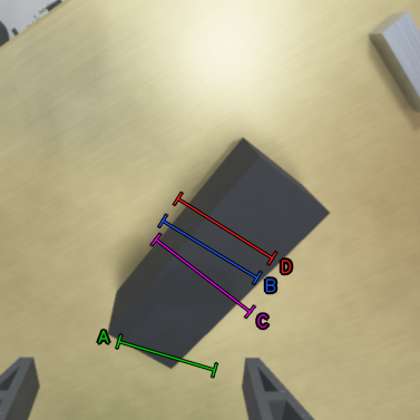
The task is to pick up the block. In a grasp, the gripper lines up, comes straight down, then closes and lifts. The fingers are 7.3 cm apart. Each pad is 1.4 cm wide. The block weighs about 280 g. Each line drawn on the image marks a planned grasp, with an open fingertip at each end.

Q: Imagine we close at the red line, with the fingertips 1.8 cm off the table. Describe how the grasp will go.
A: It's held firmly, and lifts cleanly.
